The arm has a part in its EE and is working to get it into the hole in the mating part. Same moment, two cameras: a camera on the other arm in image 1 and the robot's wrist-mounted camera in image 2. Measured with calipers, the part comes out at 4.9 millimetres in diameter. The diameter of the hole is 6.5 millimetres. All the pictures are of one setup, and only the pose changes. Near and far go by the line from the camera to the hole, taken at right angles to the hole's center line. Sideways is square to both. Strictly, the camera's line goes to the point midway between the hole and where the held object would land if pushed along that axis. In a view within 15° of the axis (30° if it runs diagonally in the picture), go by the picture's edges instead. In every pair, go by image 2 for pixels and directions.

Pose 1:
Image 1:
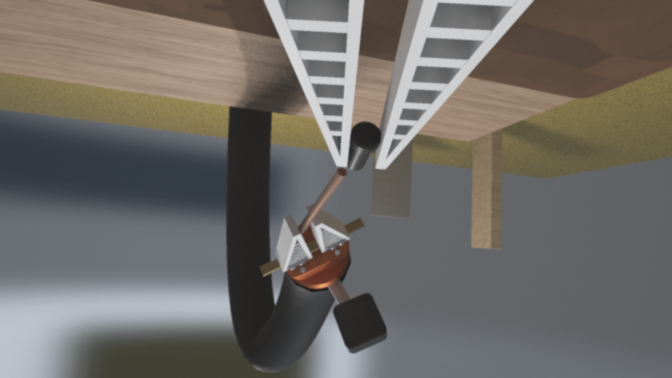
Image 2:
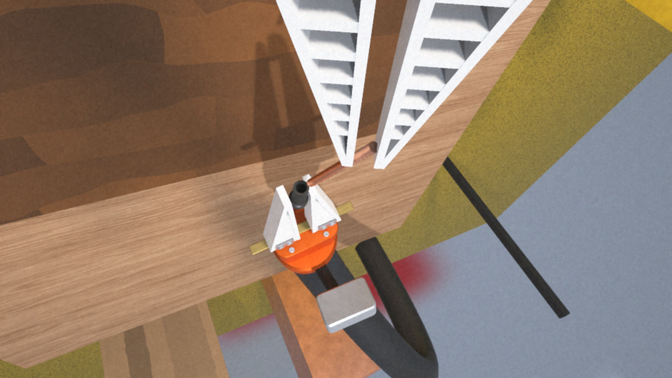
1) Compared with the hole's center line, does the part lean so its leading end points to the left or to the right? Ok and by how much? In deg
18° left

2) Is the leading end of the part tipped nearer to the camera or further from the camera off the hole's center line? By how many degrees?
1° further

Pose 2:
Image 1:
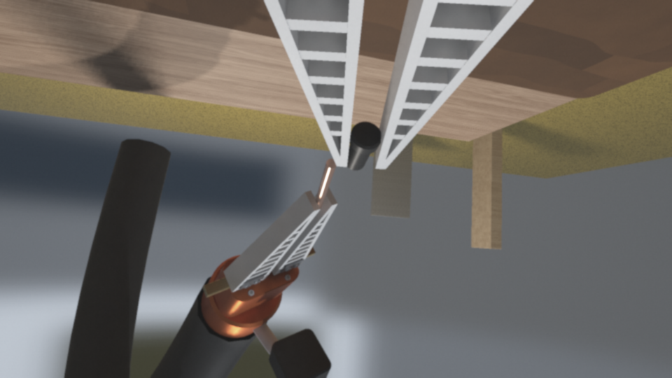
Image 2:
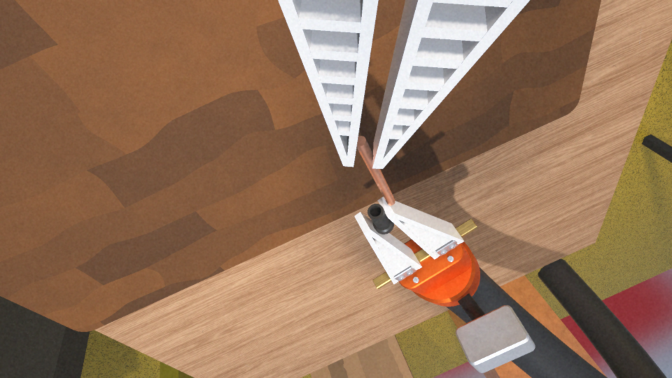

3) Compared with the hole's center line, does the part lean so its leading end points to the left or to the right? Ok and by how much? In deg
0°

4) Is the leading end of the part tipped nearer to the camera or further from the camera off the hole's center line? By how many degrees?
0°

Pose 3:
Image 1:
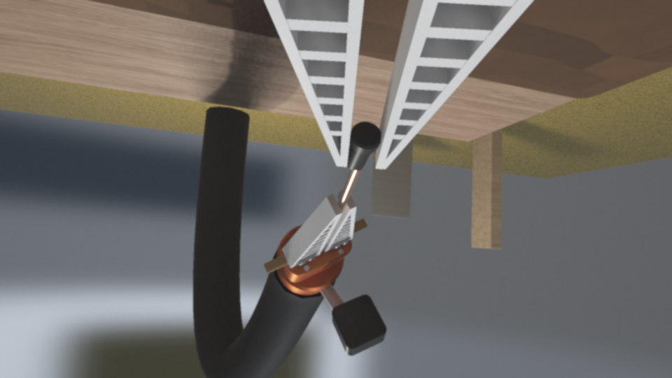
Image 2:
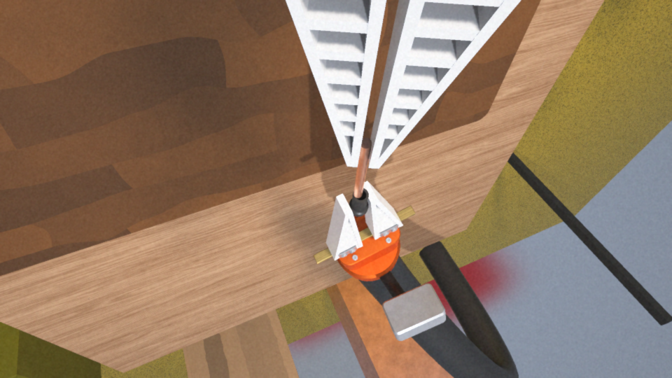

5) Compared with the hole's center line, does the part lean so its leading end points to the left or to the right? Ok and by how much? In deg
1° right

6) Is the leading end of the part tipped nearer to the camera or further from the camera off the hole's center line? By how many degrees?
2° further

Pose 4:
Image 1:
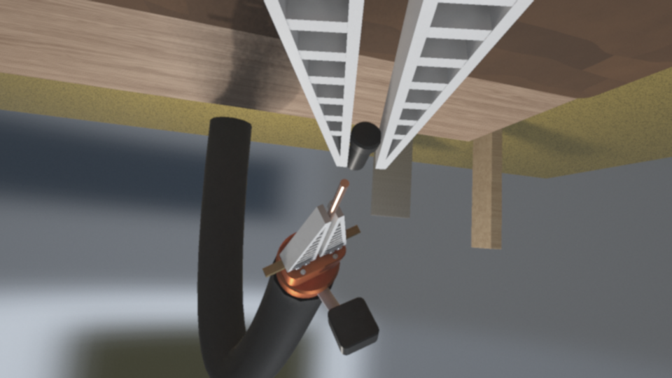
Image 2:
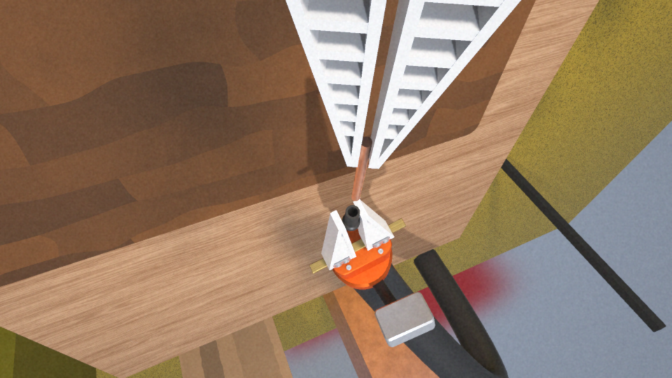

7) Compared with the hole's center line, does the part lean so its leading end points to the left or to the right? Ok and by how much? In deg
0°

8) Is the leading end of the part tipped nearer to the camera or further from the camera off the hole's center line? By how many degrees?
0°

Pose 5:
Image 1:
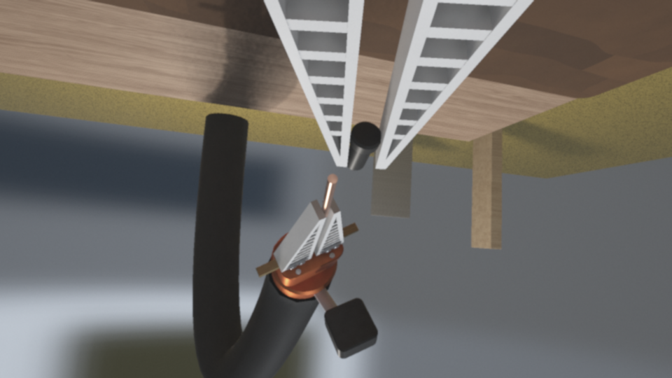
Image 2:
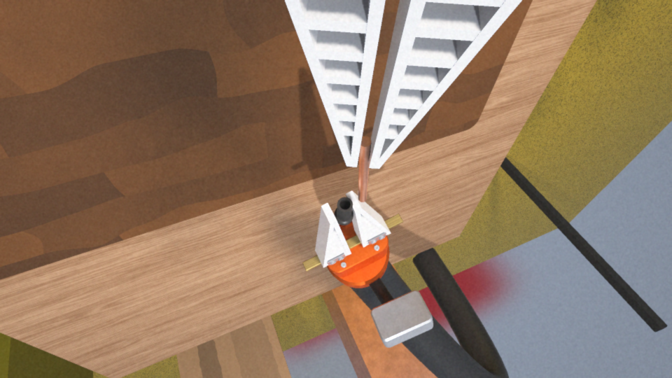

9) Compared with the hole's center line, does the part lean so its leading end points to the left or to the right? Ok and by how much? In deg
4° right

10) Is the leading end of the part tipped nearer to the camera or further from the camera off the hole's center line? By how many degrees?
0°
